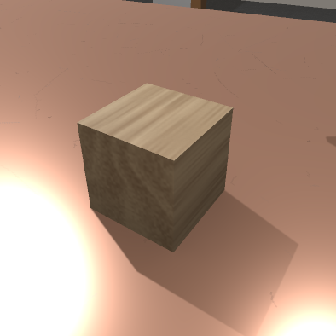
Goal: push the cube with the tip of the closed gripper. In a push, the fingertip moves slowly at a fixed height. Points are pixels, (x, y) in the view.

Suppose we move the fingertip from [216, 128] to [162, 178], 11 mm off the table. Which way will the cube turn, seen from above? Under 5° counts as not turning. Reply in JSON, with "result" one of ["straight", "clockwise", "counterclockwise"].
{"result": "straight"}
